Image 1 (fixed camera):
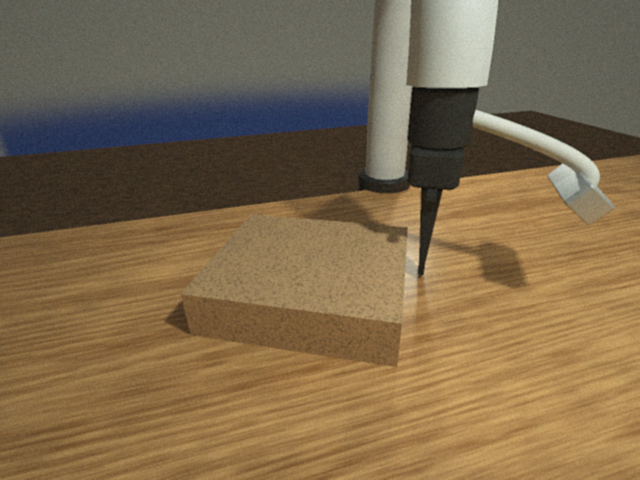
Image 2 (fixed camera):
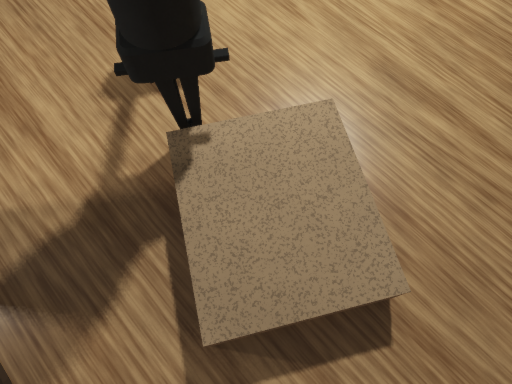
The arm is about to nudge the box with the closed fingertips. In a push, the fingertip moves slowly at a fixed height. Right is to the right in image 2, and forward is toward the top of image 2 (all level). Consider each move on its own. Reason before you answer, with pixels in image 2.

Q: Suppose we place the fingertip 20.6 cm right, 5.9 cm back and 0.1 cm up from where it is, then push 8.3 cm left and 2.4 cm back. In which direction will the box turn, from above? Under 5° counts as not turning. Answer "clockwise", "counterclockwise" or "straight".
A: Center of mass: (275, 213)
Path: (398, 186) to (316, 209)
The line of the push goes through the center of mass.
That leaves almost no lever to turn it.
Answer: straight

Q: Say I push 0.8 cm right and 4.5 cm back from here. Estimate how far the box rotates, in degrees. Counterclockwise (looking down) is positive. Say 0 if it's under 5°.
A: Center of mass: (275, 213)
Path: (193, 135) to (199, 173)
Looking along the push, its line passes 6.4 cm right of the center of mass.
Pushing on the right turns it counterclockwise.
Answer: 8

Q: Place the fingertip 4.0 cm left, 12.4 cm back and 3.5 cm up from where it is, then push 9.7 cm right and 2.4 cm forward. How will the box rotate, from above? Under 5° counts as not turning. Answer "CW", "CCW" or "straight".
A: Center of mass: (275, 213)
Path: (128, 241) to (247, 214)
The line of the push goes through the center of mass.
That leaves almost no lever to turn it.
Answer: straight

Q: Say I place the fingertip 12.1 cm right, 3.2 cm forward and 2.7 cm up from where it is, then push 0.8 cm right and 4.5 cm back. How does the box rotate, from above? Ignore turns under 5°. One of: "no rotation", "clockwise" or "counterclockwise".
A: Center of mass: (275, 213)
Path: (311, 94) to (322, 132)
Looking along the push, its line passes 5.9 cm left of the center of mass.
Pushing on the left turns it clockwise.
Answer: clockwise

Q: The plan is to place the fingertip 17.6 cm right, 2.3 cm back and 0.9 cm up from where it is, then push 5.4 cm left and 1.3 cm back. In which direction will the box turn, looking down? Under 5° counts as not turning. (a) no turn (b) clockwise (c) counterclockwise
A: Center of mass: (275, 213)
Path: (366, 150) to (314, 162)
Looking along the push, its line passes 4.7 cm right of the center of mass.
Pushing on the right turns it counterclockwise.
Answer: c

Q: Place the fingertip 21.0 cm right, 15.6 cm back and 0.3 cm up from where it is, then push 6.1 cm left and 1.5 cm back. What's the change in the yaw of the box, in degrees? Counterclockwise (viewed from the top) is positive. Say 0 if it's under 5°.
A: Center of mass: (275, 213)
Path: (422, 287) to (354, 305)
Looking along the push, its line passes 9.1 cm left of the center of mass.
Pushing on the left turns it clockwise.
Answer: -15

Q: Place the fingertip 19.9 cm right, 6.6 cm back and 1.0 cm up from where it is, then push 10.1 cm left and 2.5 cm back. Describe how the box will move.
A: Center of mass: (275, 213)
Path: (396, 189) to (291, 214)
Looking along the push, its line passes 0.1 cm left of the center of mass.
That leaves almost no lever to turn it.
Answer: It slides along with almost no turn.
